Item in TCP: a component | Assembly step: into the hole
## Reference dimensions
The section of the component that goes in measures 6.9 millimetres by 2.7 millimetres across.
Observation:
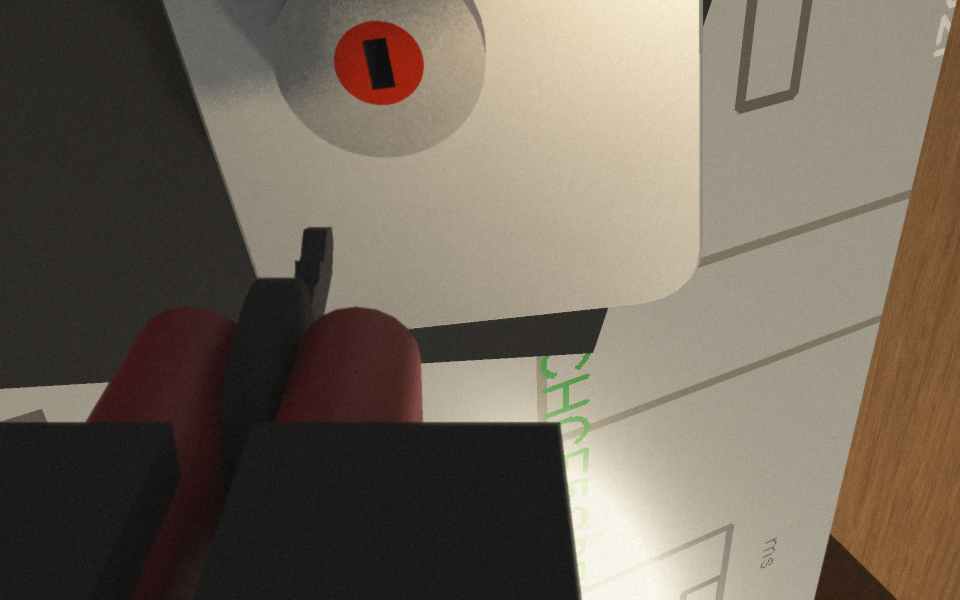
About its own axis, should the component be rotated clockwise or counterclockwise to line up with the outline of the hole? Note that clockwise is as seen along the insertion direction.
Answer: counterclockwise
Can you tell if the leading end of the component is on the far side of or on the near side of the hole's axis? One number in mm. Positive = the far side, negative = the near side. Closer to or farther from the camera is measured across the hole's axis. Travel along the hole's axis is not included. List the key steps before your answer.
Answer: Tip at (321, 234), hole at (379, 64)
Gap along the axis ≈ 36.1 mm
Pushed straight in, it lands at (352, 95)
Its miss has a component of 36.5 px to the far side
Scale that way ≈ 6.33 px/mm
Offset = 36.5 / 6.33 = 5.8 mm
=> +5.8
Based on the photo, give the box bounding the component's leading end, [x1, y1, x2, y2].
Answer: [308, 227, 333, 241]
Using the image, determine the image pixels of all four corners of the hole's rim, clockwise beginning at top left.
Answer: (361, 40), (385, 37), (395, 86), (372, 89)
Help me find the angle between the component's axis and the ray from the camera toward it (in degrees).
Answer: 35
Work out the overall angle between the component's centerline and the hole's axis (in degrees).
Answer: 0
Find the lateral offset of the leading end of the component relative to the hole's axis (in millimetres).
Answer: 6.4
